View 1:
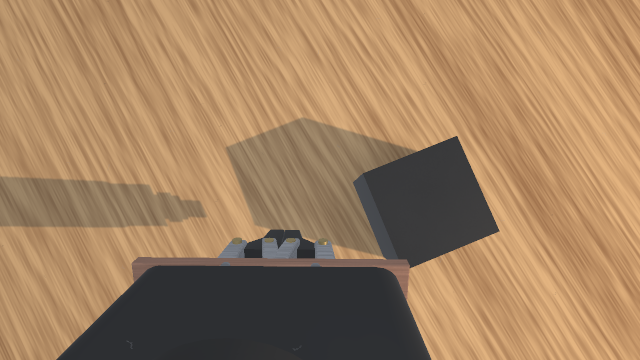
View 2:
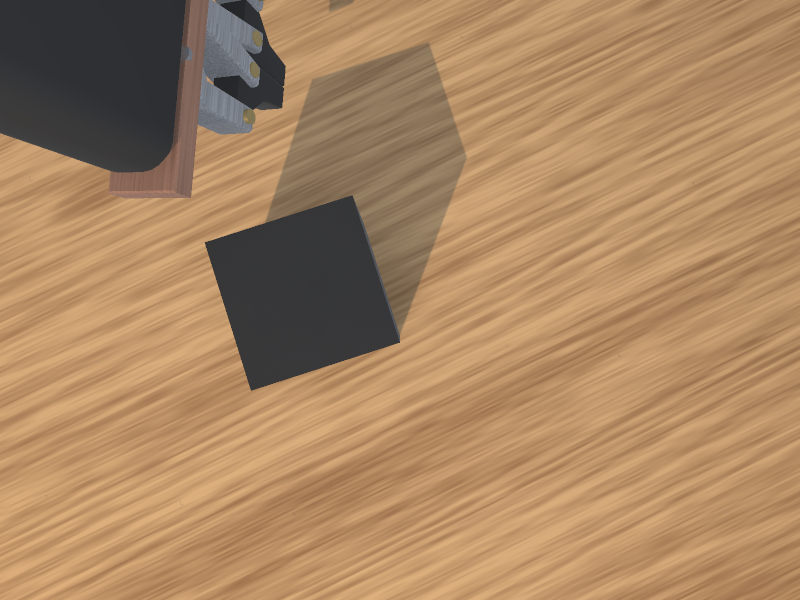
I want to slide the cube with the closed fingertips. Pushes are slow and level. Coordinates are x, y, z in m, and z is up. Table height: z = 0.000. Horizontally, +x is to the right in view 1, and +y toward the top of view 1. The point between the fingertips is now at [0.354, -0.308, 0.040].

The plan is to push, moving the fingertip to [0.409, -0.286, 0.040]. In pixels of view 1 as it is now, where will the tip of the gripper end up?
[386, 197]

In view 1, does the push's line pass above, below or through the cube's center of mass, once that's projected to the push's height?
Above it

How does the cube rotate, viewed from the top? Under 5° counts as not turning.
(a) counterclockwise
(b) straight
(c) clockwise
c
